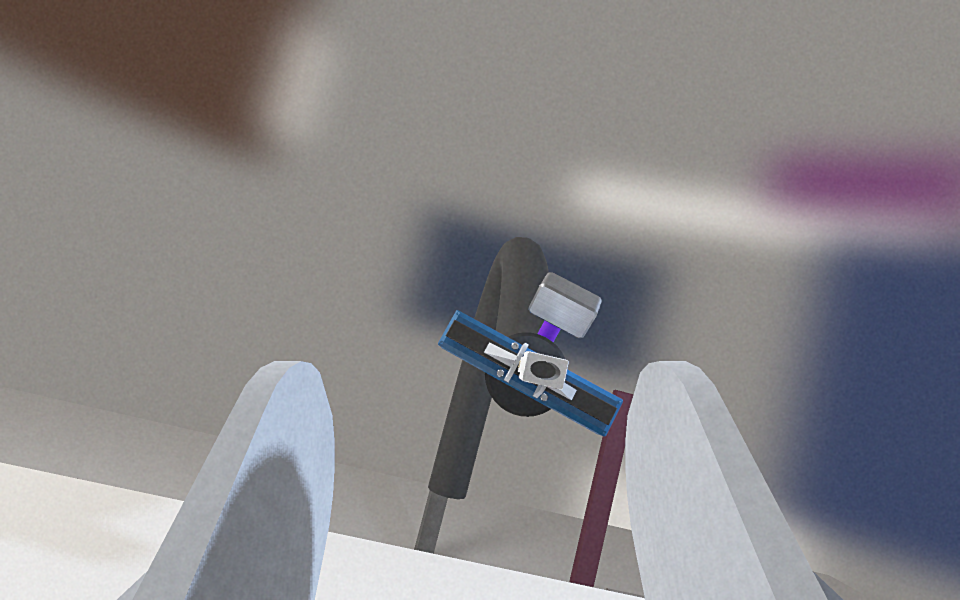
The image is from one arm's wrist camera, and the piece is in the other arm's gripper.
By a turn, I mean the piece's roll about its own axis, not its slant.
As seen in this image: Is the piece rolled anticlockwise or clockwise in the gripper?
Anticlockwise
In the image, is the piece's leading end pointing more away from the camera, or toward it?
Toward
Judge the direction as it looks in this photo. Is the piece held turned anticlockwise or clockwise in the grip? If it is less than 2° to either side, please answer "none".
Anticlockwise
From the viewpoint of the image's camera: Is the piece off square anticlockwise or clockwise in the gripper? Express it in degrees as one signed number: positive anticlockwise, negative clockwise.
16
